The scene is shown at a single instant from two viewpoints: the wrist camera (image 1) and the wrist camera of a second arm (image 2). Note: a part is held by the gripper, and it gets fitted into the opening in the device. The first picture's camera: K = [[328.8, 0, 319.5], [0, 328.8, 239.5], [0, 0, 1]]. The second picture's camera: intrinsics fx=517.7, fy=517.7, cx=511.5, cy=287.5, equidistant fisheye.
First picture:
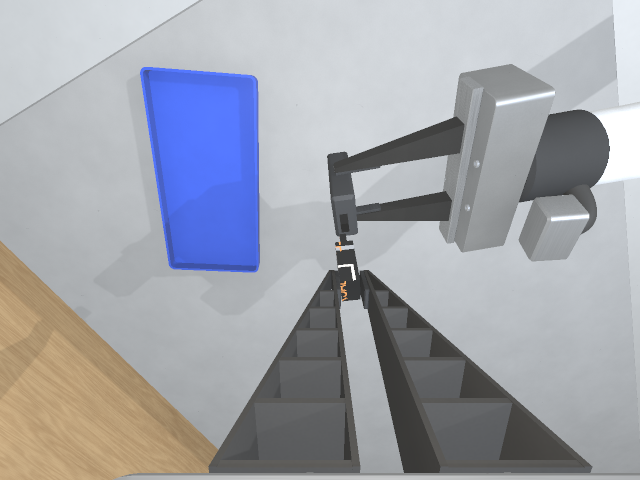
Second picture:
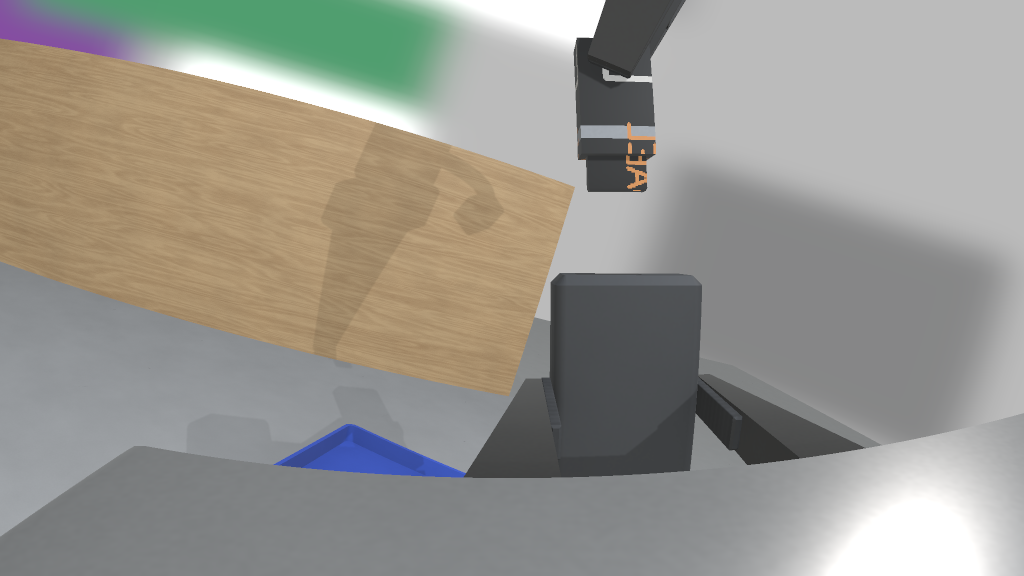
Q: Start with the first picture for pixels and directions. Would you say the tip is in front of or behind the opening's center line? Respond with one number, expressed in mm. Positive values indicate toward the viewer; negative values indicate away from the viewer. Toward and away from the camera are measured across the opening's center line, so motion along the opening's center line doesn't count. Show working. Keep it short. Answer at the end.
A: The first picture: tip at (343, 241), opening at (344, 223)
The second picture: tip at (616, 191), opening at (608, 274)
Let g be the gap along the axis, d the offset away from the first picture's camera, and s the offset to the right in the first picture
s ≈ -2.2 mm
In the first picture it looks 10.6 mm out along the axis: 0.66 g + 0.75 d + 0.01 s = 10.6
In the second picture it looks 19.0 mm out along the axis: 1.0 g - 0.01 d - 0.04 s = 19.0
Solving: g = 18.9 mm, d = -2.5 mm
=> 2.5
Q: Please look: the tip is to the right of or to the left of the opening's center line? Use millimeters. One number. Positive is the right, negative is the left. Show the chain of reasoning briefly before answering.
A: Tip at (343, 241), opening at (344, 223)
Gap along the axis ≈ 18.9 mm
Pushed straight in, it lands at (340, 220)
Its miss has a component of 3.5 px to the left
Scale that way ≈ 1.59 px/mm
Offset = 3.5 / 1.59 = 2.2 mm
=> -2.2
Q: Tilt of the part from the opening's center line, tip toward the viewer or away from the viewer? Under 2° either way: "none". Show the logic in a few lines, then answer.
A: If it were straight, the part would be seen about 44° from end-on
It's seen about 45° from end-on
Its back end leans 45 - 44 = 1° away from the viewer, so its tip points toward the viewer
=> none
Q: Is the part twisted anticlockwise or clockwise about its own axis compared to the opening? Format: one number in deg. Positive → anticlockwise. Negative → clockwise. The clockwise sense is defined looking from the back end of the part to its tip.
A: -2
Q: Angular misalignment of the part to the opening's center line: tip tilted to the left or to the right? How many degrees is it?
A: 2° left
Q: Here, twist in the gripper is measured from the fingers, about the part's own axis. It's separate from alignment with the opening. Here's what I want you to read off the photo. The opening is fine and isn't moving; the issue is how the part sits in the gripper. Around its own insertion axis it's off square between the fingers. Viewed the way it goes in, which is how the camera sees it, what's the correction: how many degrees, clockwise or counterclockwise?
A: 6 degrees clockwise
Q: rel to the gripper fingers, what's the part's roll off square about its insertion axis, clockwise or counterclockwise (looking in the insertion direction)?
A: counterclockwise
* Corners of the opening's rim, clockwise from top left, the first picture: (339, 214), (347, 213), (349, 231), (341, 232)
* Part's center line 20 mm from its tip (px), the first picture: (347, 267)
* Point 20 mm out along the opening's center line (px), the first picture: (347, 245)
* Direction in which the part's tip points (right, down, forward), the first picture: [-0.06, -0.70, 0.71]
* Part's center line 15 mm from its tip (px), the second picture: (614, 127)
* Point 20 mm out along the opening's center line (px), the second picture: (608, 185)
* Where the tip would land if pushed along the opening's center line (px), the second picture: (617, 273)
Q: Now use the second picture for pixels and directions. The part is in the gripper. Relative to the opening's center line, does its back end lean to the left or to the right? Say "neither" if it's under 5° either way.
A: neither
